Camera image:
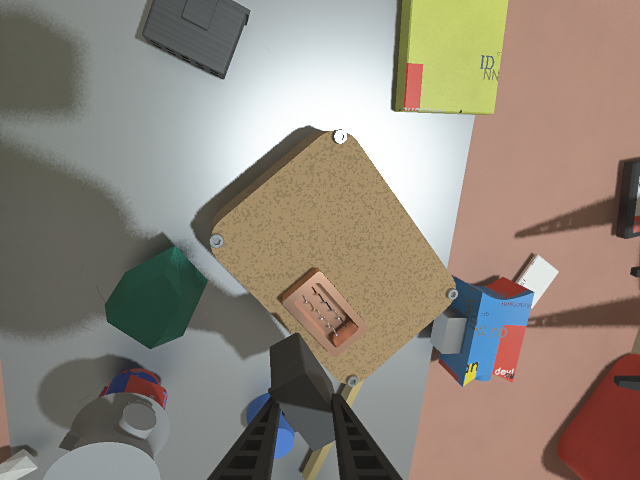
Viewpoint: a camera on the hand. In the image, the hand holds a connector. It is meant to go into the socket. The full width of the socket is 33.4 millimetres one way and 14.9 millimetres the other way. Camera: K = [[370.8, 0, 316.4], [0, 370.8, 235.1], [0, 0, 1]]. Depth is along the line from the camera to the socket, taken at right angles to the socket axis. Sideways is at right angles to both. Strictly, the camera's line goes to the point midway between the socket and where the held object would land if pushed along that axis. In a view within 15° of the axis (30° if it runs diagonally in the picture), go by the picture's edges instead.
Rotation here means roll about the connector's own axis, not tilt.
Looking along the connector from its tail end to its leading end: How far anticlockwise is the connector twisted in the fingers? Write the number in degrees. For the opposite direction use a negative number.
29
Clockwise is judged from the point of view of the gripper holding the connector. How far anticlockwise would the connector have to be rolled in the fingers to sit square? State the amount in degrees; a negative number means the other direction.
-29
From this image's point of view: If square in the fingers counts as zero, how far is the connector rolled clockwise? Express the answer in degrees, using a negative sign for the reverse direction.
-29
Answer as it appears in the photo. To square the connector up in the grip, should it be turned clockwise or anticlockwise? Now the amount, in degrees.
29° clockwise
